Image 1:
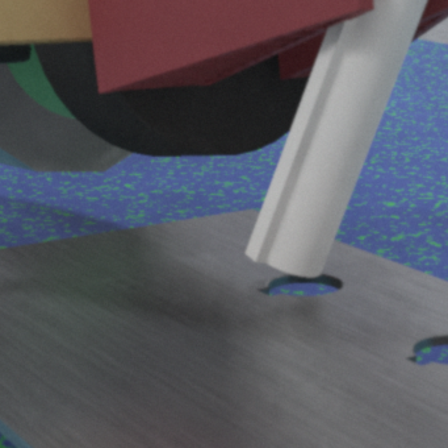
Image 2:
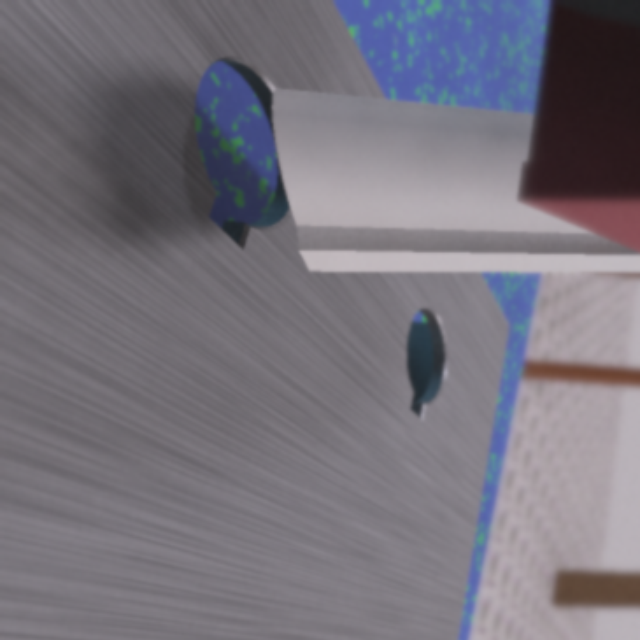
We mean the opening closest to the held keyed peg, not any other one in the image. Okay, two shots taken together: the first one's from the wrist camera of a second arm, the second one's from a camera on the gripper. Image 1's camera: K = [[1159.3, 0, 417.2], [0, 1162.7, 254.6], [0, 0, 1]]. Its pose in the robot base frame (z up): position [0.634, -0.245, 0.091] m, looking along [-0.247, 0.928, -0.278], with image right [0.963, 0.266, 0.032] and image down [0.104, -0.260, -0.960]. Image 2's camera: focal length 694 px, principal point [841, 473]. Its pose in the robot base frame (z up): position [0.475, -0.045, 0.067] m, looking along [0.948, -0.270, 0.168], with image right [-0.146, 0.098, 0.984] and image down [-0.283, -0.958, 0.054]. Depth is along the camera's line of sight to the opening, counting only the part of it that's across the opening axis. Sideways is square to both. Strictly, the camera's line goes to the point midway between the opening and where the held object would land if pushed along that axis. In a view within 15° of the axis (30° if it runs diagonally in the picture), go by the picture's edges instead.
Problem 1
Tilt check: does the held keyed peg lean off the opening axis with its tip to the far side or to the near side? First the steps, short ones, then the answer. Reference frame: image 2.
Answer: If it were straight, the held keyed peg would be seen about 62° from end-on
It's seen about 82° from end-on
Its back end leans 82 - 62 = 20° to the far side, so its tip points to the near side
Final answer: near side
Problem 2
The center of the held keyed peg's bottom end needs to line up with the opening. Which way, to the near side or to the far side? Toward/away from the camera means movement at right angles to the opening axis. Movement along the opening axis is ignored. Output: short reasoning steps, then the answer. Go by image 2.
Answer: Image 2: tip at [296, 172], opening at [254, 147]
Image 1: tip at [287, 260], opening at [305, 283]
Let g be the gap along the axis, d the offset away from image 2's camera, and s the offset downward in image 2
s ≈ 1.8 mm
In image 2 it looks 2.8 mm out along the axis: 0.87 g + 0.5 d - 0.01 s = 2.8
In image 1 it looks -3.5 mm across the axis (right is positive): 0.96 d - 0.29 s = -3.5
Solving: g = 5.0 mm, d = -3.1 mm
Final answer: far side
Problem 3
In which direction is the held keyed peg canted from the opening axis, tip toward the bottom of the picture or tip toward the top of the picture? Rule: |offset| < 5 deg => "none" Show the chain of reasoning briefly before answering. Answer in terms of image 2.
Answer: Tip at [296, 172]
10 mm back along its center line: [418, 179]
If it were straight, that would be at [410, 185]
The difference has a component of 6.9 px toward the top of the picture
At about 10.87 px/mm, that's 6.9 / 10.87 = 0.6 mm
Its back end leans asin(0.6 / 10) = 3° that way, so its tip points toward the bottom of the picture
Final answer: none
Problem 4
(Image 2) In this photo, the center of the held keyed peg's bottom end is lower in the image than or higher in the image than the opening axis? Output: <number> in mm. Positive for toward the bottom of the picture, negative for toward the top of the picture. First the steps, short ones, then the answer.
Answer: Tip at [296, 172], opening at [254, 147]
Gap along the axis ≈ 5.0 mm
Pushed straight in, it lands at [236, 166]
Its miss has a component of 20.9 px toward the bottom of the picture
Scale that way ≈ 11.56 px/mm
Offset = 20.9 / 11.56 = 1.8 mm
Final answer: 1.8
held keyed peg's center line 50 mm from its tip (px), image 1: [378, 19]
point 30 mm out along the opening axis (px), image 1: [305, 134]
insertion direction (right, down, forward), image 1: [-0.03, 0.96, 0.28]
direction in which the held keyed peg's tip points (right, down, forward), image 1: [-0.37, 0.89, 0.26]
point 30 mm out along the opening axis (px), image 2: [578, 185]
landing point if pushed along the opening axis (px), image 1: [287, 285]
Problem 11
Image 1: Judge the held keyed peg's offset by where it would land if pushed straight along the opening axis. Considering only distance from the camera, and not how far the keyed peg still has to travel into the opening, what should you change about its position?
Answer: Move it farther from the camera
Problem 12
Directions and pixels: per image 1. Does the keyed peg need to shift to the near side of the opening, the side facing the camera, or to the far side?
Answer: far
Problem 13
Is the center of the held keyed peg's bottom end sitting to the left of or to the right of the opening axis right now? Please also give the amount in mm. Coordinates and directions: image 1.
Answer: left, 3.5 mm
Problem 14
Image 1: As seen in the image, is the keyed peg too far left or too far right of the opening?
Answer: Too far left
